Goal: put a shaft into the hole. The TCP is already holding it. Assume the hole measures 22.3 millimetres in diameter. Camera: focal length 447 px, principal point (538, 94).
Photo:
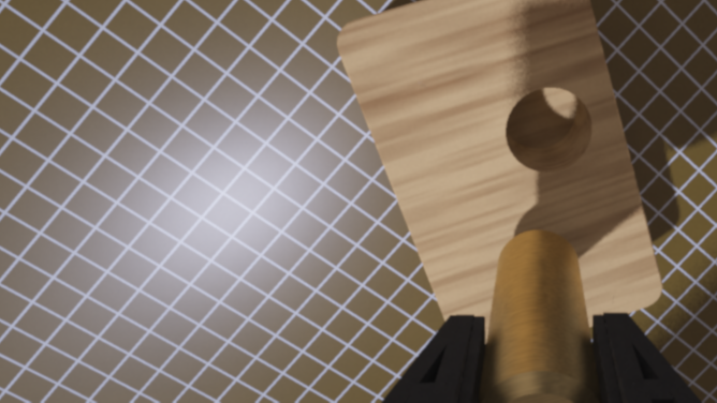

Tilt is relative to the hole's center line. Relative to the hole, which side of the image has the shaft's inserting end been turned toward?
Right
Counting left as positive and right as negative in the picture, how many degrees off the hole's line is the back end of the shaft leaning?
7.1°
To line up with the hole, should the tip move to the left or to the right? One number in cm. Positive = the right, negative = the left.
+1.4
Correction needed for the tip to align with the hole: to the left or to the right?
right
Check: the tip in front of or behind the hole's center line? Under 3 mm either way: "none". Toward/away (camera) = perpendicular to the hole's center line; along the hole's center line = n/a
behind
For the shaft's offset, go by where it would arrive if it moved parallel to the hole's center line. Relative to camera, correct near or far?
Near
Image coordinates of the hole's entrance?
(549, 130)
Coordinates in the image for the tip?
(538, 262)
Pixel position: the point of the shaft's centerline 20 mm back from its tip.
(538, 317)
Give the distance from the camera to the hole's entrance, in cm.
11.4 cm
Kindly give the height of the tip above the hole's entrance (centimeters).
0.7
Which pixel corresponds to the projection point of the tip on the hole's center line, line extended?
(553, 138)
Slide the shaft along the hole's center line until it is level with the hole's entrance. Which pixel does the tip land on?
(534, 248)
